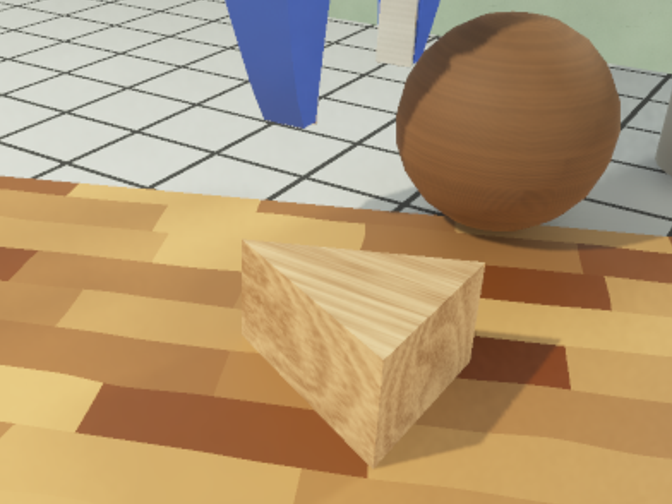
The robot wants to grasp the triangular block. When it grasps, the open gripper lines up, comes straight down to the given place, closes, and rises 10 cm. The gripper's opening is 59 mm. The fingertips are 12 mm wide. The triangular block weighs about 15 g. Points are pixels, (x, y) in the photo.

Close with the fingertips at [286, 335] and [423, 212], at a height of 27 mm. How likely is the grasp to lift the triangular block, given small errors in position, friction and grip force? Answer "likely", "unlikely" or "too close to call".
unlikely
